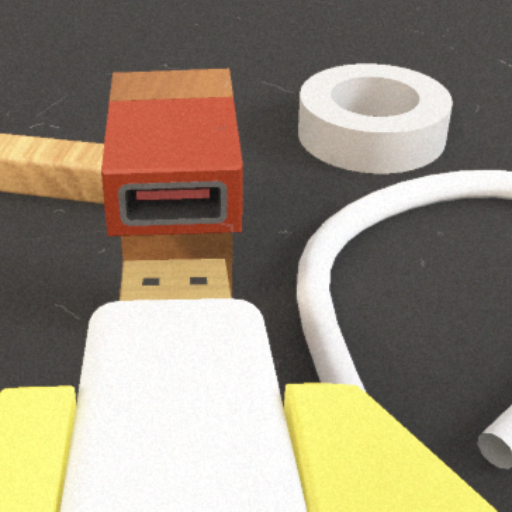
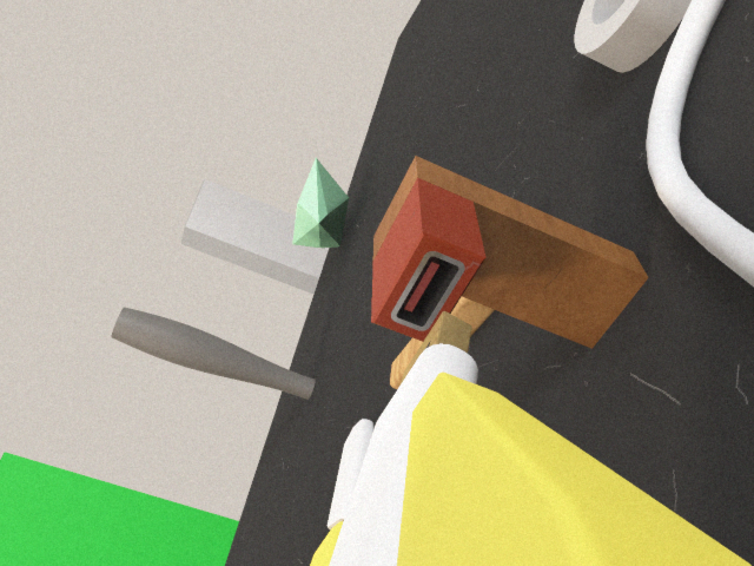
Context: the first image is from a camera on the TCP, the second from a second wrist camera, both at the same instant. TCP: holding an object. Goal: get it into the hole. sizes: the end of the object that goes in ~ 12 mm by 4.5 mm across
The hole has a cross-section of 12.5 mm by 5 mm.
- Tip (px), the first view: x=174, y=275
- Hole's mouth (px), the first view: x=173, y=203
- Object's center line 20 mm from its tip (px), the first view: x=177, y=371
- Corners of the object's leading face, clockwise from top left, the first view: x=122, y=259, x=225, y=257, x=224, y=291, x=124, y=293
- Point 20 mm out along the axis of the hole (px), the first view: x=174, y=306
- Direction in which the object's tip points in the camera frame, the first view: [0.00, -0.35, 0.94]
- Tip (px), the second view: x=437, y=349
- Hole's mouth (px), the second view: x=427, y=292
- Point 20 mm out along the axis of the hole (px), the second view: x=434, y=376
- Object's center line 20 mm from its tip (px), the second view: x=415, y=441
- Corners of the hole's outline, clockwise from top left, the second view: x=430, y=254, x=460, y=267, x=423, y=327, x=395, y=316
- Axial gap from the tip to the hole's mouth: 0.0137 m
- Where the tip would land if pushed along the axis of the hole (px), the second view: x=432, y=294
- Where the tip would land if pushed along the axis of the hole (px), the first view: x=173, y=209

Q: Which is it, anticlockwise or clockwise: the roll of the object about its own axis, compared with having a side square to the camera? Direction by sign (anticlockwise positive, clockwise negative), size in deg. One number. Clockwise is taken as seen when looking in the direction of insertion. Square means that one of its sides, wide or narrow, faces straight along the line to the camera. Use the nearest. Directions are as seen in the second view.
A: -17

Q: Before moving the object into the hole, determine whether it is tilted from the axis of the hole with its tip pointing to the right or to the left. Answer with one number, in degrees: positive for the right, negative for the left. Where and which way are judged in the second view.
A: 10

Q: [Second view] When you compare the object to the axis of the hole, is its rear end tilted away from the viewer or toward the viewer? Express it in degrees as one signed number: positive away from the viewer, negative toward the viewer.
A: -7

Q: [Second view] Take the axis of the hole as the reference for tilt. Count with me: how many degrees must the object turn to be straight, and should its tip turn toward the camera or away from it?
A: 7 degrees, toward the camera.

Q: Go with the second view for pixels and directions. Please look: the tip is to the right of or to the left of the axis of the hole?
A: Right
